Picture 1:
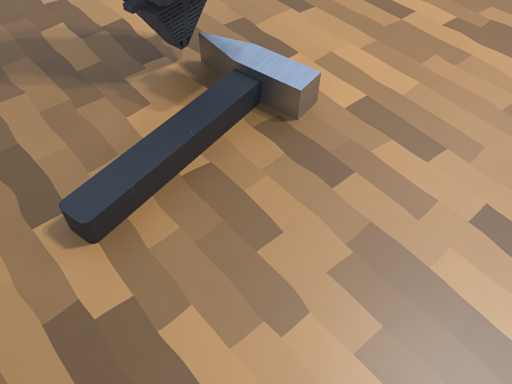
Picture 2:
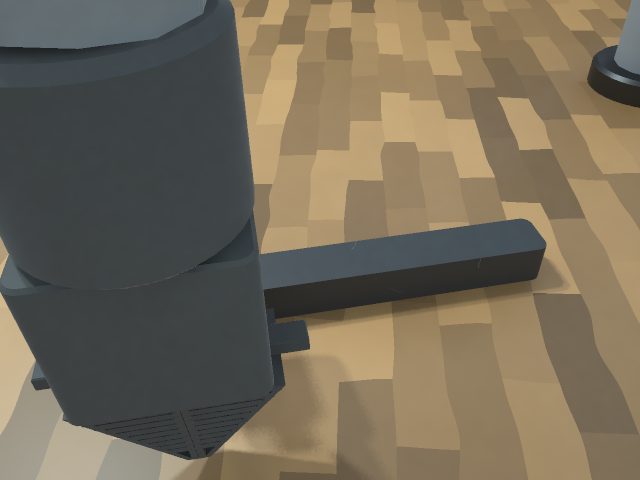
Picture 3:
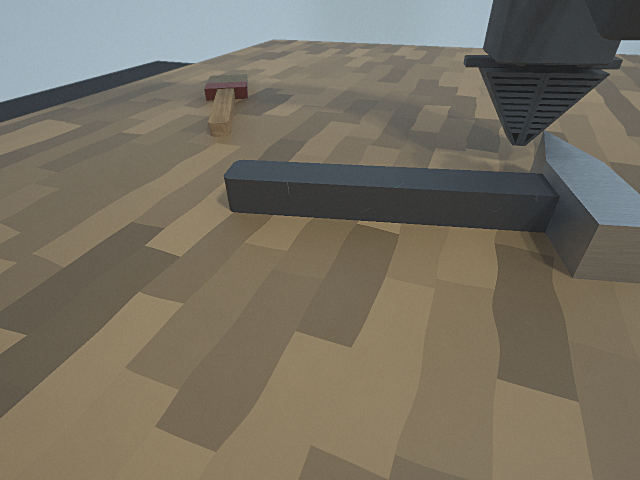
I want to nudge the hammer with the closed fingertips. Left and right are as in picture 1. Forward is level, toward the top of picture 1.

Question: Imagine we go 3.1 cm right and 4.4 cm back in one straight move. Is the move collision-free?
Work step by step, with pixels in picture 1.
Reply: Path of the gripper's tip: (177, 44) to (208, 73)
Height above the table: 1.4 cm to 1.4 cm
After 0.9 cm, a finger hits the hammer at (198, 32).
Answer: No.
